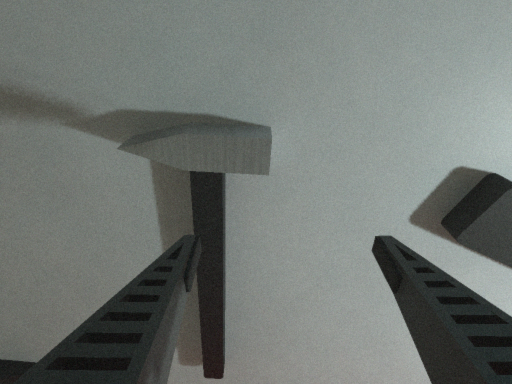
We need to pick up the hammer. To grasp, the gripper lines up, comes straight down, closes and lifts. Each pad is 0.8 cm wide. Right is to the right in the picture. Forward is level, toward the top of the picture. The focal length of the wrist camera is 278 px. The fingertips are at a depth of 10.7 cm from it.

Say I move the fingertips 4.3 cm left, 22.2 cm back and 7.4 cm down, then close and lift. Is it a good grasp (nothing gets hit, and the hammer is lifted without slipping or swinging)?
No
